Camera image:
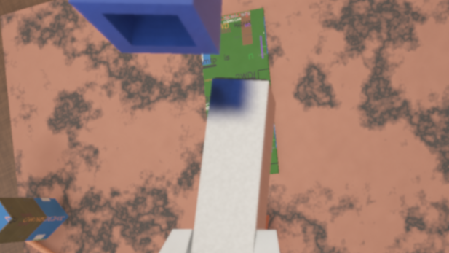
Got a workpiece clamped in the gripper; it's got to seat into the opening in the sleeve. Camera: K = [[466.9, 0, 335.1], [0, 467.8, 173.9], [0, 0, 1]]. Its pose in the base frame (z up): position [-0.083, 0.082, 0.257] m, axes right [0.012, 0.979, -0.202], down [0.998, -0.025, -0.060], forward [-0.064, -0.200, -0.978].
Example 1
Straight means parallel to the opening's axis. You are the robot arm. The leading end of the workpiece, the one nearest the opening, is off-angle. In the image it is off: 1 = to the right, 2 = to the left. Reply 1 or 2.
1

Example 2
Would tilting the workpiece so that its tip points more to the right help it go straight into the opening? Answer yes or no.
no

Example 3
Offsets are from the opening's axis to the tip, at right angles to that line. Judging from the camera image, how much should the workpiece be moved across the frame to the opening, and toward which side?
22 mm toward the left

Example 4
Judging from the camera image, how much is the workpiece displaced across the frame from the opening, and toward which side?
22 mm toward the right

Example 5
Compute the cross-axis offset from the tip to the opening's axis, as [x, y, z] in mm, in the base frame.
[-2.6, -10.1, 27.6]

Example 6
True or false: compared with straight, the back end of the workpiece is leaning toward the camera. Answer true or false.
true

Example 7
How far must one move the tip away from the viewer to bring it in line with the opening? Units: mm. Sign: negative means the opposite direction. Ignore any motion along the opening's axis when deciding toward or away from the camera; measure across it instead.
-20

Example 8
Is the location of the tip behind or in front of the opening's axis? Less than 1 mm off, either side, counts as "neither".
behind

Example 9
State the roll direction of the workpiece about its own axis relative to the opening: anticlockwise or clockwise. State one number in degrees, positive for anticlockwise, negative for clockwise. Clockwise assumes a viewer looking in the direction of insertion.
2

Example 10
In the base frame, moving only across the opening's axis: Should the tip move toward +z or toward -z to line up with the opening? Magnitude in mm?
+z, 28 mm

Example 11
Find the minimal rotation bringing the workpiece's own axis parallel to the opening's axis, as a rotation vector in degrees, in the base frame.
[0, 5, 1]

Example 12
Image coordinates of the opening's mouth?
(153, 31)

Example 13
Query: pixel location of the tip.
(246, 88)

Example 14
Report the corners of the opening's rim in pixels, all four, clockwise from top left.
(101, 13), (177, 14), (197, 46), (131, 45)

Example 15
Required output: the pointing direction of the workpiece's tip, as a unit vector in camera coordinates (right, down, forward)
[0.05, -0.97, 0.24]

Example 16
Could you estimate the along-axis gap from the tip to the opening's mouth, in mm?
4 mm

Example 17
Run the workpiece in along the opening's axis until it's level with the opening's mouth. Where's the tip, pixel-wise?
(246, 74)

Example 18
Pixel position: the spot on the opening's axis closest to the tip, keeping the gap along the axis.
(151, 48)
